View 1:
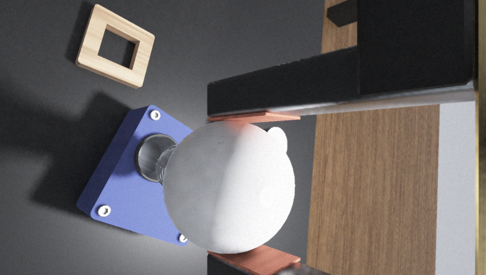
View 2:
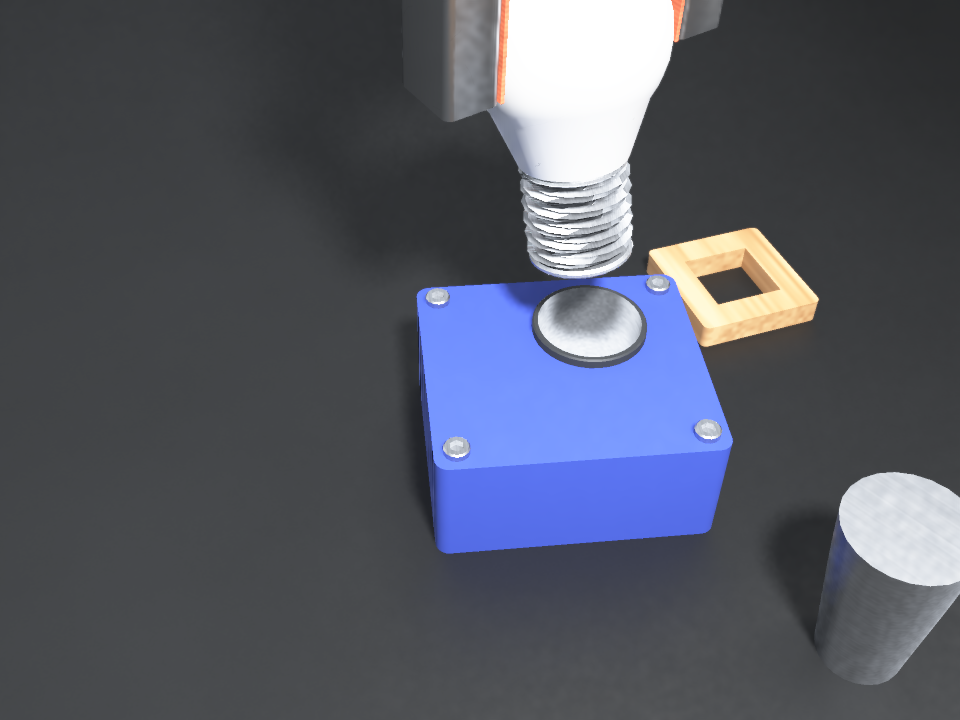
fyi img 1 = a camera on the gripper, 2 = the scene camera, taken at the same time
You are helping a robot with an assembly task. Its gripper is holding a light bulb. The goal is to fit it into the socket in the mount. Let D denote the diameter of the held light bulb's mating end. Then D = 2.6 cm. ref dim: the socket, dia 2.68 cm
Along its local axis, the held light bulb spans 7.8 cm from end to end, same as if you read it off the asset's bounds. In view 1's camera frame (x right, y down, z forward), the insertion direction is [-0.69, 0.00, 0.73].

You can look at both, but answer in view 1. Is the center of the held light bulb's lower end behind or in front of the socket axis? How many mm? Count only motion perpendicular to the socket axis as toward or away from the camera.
In front, 0.3 mm
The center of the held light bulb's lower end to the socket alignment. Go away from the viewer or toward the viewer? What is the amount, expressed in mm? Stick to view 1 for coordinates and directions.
Away, 0.3 mm
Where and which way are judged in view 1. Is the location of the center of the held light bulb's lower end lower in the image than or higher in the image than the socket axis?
Lower
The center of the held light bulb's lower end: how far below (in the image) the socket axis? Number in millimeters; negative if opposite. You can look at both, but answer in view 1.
+4.6
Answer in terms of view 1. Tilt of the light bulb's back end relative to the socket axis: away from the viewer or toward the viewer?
Toward
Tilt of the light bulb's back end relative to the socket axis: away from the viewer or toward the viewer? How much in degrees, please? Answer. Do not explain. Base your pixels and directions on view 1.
Toward, 10°
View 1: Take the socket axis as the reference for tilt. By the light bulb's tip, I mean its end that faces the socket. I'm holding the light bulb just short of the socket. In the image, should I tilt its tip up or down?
Down
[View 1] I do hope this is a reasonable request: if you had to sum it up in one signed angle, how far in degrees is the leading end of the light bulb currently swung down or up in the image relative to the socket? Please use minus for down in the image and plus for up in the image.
+3°
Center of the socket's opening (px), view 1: (160, 158)
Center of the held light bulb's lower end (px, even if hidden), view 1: (178, 168)
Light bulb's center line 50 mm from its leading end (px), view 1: (222, 182)
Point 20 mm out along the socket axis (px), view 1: (177, 159)
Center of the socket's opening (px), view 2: (589, 321)
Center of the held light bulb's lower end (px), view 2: (580, 252)
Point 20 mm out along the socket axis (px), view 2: (596, 260)
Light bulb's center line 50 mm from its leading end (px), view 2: (565, 54)
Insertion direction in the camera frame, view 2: [-0.02, 0.72, 0.69]
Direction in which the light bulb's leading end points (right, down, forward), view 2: [0.12, 0.80, 0.58]
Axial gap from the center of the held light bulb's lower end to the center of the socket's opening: 23.7 mm
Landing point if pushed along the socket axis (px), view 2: (573, 325)
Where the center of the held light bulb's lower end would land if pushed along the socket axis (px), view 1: (158, 165)
